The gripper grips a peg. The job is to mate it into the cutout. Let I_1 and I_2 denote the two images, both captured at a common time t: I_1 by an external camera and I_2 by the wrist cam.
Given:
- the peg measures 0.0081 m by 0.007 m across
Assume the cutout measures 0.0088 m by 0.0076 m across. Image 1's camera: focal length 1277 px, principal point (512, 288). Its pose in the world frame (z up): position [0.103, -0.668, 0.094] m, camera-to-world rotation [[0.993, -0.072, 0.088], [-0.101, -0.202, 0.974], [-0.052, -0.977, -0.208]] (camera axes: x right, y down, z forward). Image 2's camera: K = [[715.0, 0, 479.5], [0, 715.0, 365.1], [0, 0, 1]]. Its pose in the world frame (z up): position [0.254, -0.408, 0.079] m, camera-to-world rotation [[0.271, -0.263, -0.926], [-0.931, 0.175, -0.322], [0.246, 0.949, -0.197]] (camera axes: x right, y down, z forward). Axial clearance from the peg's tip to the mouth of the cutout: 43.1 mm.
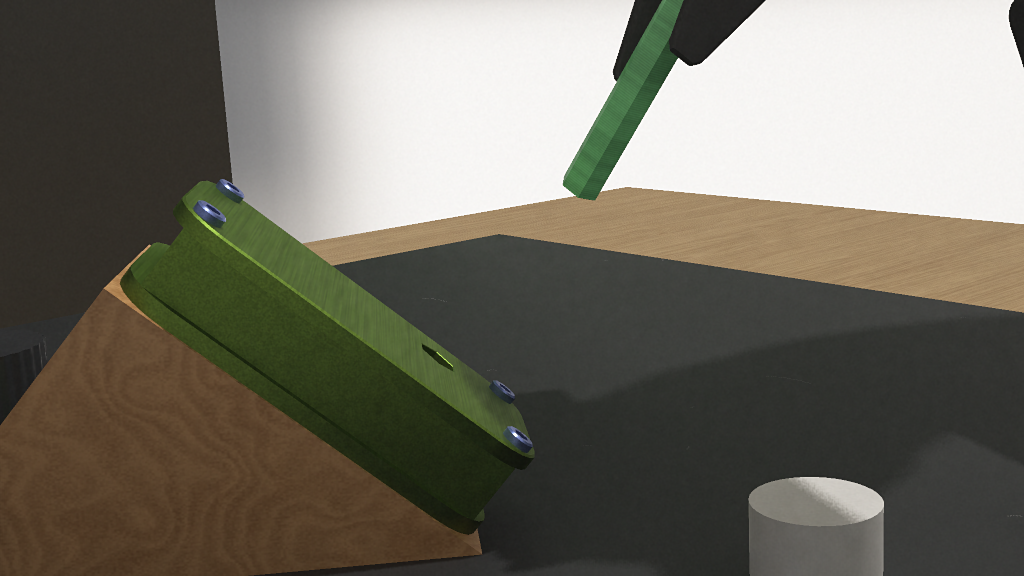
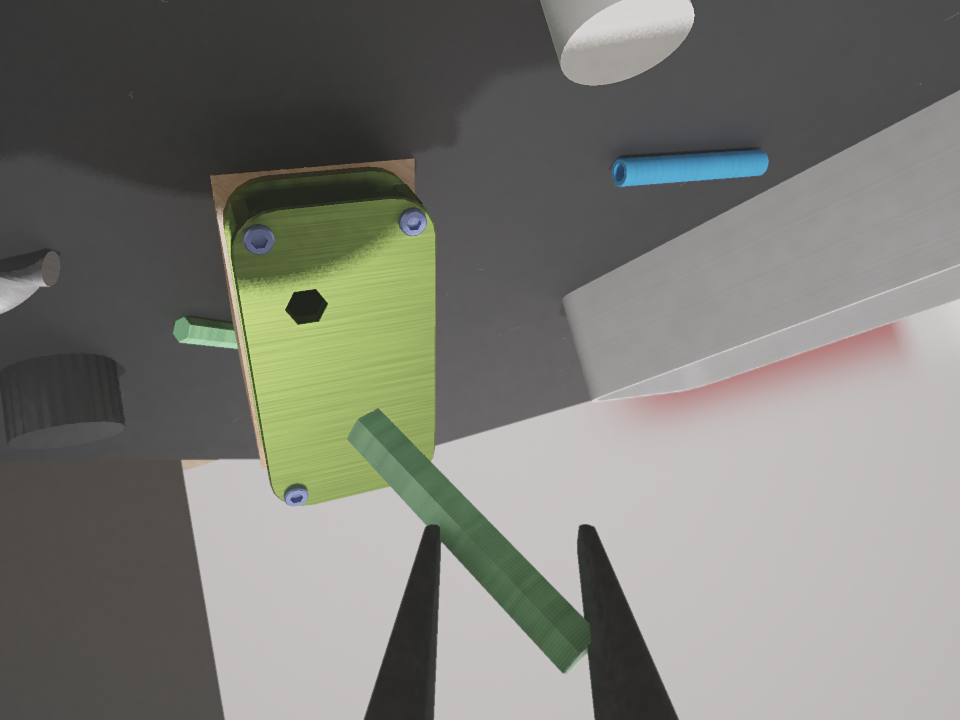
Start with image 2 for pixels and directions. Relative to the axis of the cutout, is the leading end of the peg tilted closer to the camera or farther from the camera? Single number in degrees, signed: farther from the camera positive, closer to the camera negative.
-18
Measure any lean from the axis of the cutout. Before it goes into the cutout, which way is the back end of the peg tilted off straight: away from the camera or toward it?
The back end is tilted 18° away from the camera.
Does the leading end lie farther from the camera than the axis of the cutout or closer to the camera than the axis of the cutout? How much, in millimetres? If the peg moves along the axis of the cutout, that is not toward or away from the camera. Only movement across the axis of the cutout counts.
Closer, 0.3 mm
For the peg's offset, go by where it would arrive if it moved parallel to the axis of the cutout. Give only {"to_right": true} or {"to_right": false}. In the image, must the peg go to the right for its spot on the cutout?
{"to_right": false}
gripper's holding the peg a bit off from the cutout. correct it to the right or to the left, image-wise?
to the left
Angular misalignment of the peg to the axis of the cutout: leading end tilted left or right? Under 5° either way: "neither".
Left
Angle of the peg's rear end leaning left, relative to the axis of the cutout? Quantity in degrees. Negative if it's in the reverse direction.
-19
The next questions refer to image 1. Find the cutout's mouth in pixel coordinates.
(437, 357)
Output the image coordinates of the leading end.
(579, 188)
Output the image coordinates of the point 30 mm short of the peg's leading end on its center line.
(654, 57)
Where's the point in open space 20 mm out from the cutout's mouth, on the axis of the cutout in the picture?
(500, 278)
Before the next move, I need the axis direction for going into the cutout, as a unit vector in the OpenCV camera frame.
[-0.62, 0.78, 0.10]
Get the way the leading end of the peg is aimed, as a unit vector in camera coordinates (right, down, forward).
[-0.43, 0.75, 0.50]
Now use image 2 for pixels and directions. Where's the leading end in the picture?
(366, 426)
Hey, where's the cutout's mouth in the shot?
(306, 307)
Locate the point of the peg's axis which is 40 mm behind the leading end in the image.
(540, 610)
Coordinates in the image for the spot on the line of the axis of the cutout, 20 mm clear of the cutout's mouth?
(325, 357)
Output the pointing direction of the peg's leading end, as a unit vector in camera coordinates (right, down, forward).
[-0.67, -0.60, 0.44]
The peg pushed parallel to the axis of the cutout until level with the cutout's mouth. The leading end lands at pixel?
(316, 302)
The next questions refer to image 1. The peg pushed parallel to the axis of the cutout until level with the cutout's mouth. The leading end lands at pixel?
(441, 362)
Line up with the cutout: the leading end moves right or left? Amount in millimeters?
Left, 1.1 mm
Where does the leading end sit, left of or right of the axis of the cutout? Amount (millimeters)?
Right, 1.1 mm
